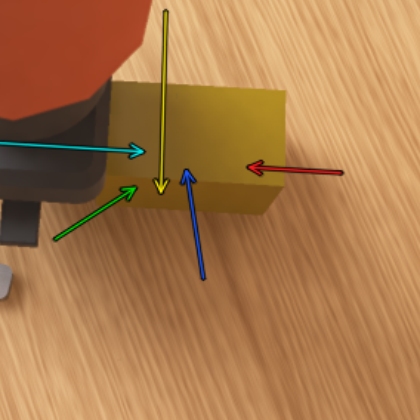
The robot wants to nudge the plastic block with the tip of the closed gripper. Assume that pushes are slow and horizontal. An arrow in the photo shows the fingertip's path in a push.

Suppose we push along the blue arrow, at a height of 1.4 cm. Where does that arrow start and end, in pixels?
From [203, 278] to [186, 170]

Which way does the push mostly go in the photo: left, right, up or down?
up

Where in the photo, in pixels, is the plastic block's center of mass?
[186, 150]

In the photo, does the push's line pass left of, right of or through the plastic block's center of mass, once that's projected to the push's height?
Through it

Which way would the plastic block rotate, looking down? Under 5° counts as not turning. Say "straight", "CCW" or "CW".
straight
